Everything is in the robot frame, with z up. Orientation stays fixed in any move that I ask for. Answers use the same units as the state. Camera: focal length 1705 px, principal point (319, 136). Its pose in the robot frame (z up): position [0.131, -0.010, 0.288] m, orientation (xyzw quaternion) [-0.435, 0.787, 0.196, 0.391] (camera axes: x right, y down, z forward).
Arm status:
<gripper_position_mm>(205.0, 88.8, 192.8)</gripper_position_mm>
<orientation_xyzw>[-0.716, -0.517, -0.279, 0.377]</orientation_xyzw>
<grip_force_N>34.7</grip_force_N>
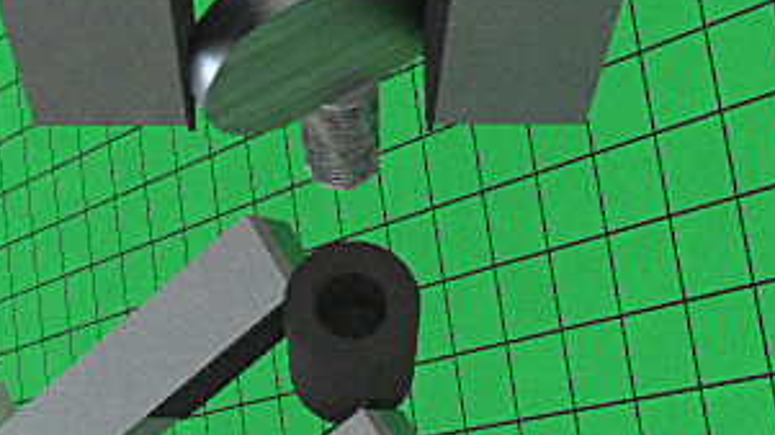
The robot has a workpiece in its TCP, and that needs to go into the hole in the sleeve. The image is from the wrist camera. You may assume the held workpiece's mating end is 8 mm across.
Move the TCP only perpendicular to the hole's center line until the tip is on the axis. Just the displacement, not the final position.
(3.5, -1.4, -2.1)
